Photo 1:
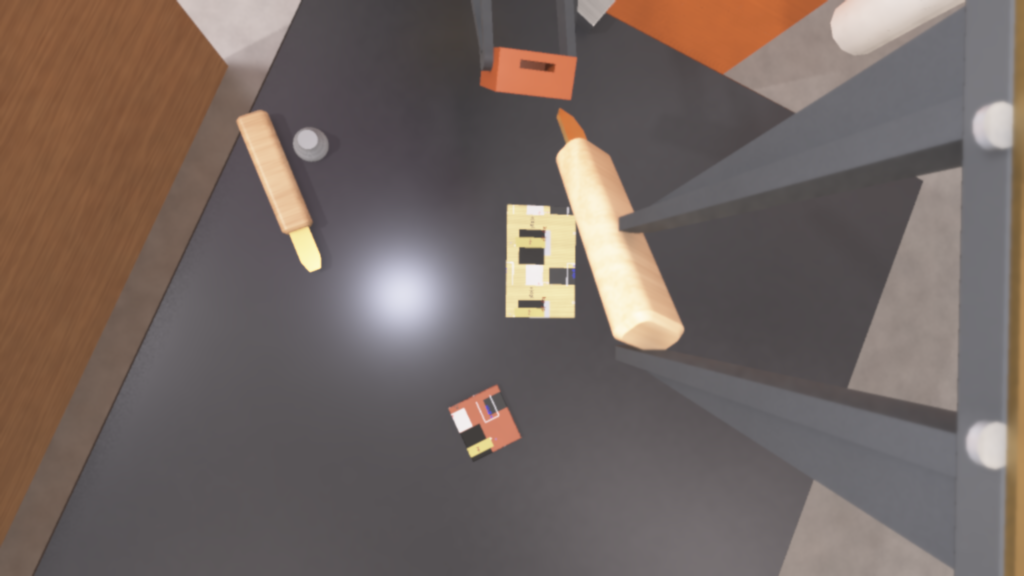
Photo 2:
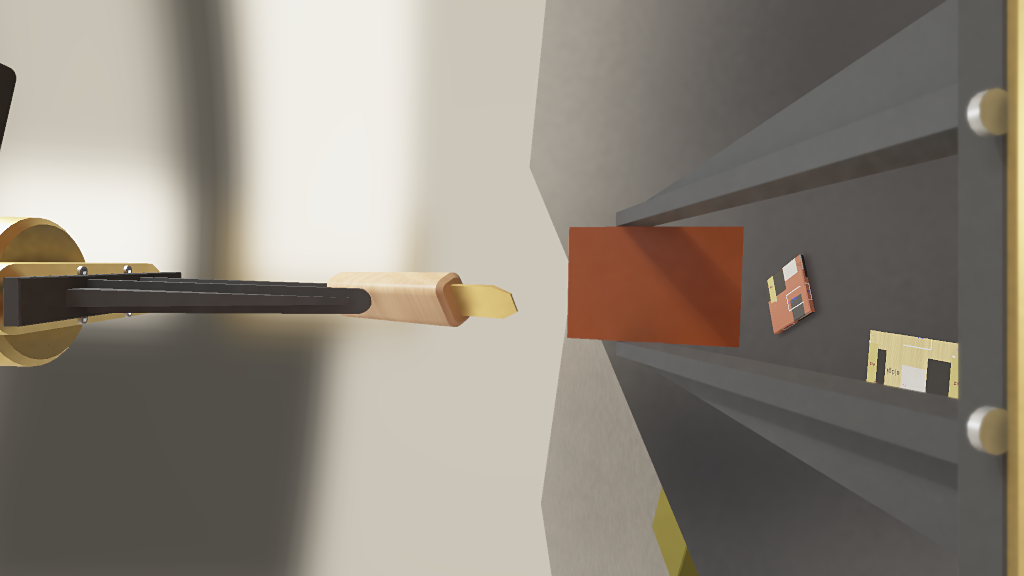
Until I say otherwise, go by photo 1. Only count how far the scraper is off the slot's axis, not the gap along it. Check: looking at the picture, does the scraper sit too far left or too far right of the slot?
Too far right
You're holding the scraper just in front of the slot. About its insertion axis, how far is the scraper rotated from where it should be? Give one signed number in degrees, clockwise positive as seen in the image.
+27°
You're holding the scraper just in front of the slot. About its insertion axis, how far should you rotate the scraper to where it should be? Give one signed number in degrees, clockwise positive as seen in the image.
-27°
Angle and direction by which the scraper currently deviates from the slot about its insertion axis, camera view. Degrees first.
27° clockwise
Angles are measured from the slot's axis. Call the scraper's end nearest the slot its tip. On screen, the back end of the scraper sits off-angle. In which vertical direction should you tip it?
Up
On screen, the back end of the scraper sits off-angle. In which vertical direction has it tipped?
Down
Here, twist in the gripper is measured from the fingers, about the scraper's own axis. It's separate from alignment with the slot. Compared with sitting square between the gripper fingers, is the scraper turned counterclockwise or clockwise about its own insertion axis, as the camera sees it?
Clockwise
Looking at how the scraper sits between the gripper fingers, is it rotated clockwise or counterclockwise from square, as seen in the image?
Clockwise
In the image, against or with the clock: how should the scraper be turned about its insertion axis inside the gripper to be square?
against the clock
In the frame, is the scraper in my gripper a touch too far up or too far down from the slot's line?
down
